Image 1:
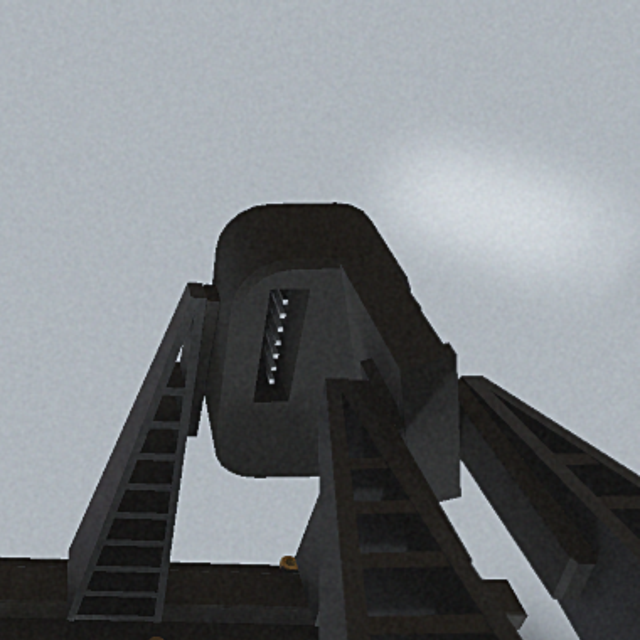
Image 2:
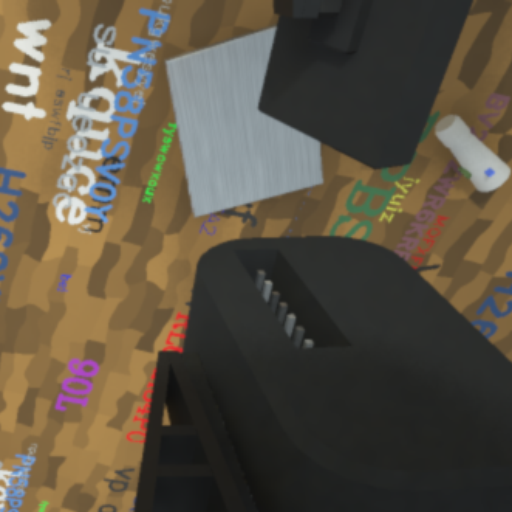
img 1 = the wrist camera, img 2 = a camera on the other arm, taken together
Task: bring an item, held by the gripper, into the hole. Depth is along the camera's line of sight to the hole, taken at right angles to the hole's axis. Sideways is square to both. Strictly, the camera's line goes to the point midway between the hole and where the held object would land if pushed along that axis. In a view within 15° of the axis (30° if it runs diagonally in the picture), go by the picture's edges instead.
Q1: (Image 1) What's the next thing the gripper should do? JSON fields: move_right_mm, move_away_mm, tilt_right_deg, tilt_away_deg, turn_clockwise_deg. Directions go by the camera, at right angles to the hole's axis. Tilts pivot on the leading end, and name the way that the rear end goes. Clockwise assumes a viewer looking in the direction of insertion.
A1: {"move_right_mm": -12.3, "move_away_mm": 8.8, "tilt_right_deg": -1, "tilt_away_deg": -1, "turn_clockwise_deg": 18}

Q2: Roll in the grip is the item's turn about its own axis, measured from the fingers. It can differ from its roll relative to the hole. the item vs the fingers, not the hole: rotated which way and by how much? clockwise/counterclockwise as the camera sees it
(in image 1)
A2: counterclockwise, 18°

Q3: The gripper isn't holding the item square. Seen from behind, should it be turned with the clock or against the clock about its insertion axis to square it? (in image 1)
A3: It should be turned with the clock.

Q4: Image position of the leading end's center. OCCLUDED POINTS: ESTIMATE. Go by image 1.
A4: [368, 322]

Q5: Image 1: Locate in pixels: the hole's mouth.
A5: [280, 348]

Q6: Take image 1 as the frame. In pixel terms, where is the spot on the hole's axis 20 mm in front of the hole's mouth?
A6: [309, 437]

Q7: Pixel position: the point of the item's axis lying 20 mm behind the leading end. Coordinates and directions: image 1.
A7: [426, 426]

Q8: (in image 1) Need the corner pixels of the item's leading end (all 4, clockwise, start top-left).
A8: [339, 262], [381, 249], [393, 375], [357, 385]

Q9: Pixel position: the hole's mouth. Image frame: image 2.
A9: [286, 293]

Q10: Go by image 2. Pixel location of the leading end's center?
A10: [327, 136]

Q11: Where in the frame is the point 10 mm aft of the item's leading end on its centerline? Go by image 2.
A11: [354, 45]

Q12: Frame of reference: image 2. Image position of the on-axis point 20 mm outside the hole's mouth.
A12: [334, 112]

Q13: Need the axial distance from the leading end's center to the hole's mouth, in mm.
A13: 13 mm

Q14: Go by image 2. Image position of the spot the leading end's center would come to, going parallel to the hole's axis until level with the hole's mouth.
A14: [300, 237]

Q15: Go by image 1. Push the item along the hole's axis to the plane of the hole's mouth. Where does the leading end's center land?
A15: [342, 270]
